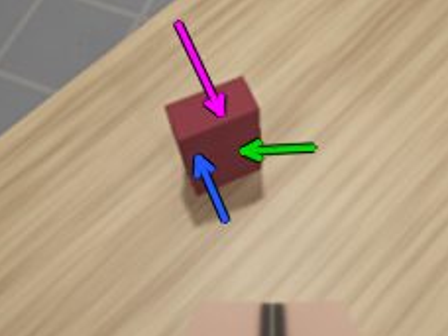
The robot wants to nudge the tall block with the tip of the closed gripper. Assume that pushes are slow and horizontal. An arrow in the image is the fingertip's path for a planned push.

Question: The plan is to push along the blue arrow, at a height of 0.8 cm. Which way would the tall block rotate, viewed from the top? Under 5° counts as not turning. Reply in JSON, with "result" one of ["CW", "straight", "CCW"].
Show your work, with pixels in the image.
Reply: The push goes from (225, 219) to (198, 157).
In the image, it goes mostly up.
The center of mass is at (218, 140). Projected to the push's height, it's at (221, 161).
The push's line passes left of the center of mass.
Pushing up, left of the center of mass, turns it clockwise.
Answer: {"result": "CW"}
